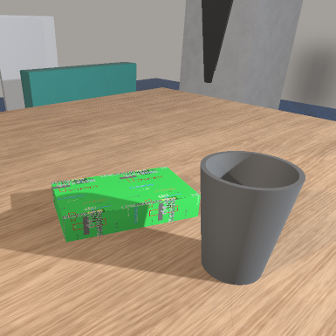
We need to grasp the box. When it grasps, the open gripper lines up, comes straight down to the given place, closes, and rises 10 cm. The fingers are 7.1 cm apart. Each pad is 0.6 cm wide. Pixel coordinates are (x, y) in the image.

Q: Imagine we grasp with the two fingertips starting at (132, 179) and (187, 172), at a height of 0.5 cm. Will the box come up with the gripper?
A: No.
